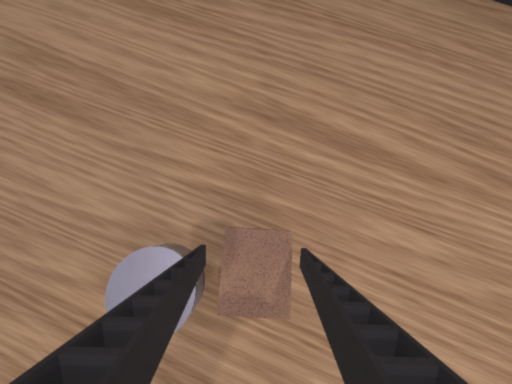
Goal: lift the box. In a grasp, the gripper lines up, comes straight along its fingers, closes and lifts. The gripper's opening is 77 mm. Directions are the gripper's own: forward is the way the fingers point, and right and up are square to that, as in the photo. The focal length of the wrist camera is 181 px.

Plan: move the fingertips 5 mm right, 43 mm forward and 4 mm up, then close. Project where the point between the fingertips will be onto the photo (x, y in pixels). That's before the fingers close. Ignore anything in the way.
(258, 231)

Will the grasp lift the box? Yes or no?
Yes

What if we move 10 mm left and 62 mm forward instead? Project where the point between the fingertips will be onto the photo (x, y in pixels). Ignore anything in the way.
(245, 228)

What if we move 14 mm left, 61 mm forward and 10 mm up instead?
(242, 220)

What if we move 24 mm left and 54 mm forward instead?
(232, 230)

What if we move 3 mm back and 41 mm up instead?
(254, 208)

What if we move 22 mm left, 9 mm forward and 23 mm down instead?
(227, 274)

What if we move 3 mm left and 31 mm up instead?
(251, 219)

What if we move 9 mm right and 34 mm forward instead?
(262, 238)

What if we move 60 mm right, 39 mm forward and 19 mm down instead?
(310, 256)
